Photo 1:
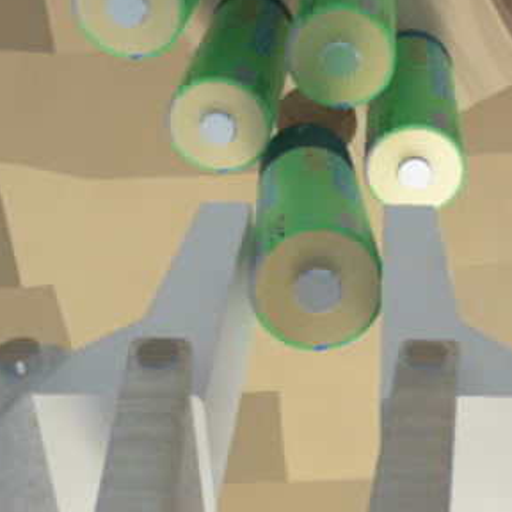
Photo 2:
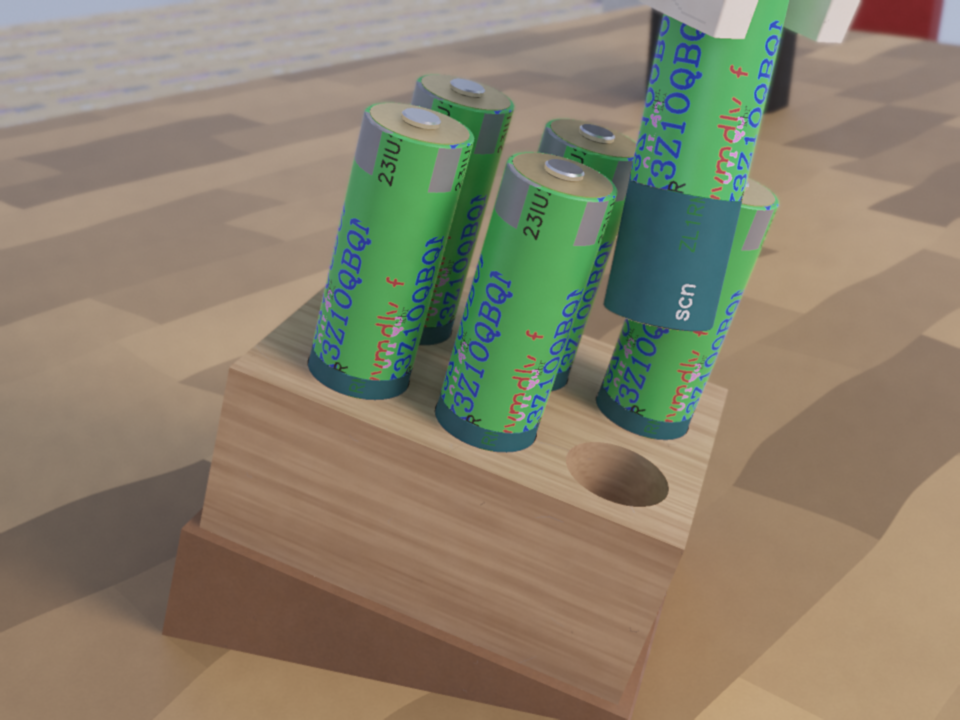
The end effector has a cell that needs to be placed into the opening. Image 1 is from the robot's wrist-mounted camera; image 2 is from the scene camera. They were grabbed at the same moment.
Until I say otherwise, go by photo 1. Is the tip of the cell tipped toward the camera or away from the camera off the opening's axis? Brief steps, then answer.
If it were straight, the cell would be seen about 28° from end-on
It's seen about 14° from end-on
Its rear end leans 28 - 14 = 14° toward the camera, so its tip points away from the camera
Final answer: Away
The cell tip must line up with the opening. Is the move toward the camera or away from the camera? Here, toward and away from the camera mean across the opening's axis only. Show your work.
Photo 1: tip at (306, 167), opening at (316, 121)
Photo 2: tip at (657, 317), opening at (617, 473)
Let g be the gap along the axis, d the offset away from photo 1's camera, and s the offset to the right in photo 1
s ≈ -0.5 mm
In photo 1 it looks 9.3 mm out along the axis: 0.43 g + 0.9 d = 9.3
In photo 2 it looks 26.3 mm out along the axis: 0.86 g - 0.34 d + 0.38 s = 26.3
Solving: g = 29.3 mm, d = -3.7 mm
Final answer: Away
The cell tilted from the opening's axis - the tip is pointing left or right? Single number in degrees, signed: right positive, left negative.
-4
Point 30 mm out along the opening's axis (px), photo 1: (305, 185)
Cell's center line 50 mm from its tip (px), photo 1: (314, 251)
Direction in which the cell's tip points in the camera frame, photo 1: [-0.13, -0.28, 0.95]
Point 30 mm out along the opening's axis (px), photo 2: (674, 325)
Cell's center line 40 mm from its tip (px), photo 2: (711, 71)
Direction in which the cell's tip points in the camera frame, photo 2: [-0.18, 0.95, 0.25]
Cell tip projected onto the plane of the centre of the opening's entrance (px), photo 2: (603, 461)
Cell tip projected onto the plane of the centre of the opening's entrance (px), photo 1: (316, 106)
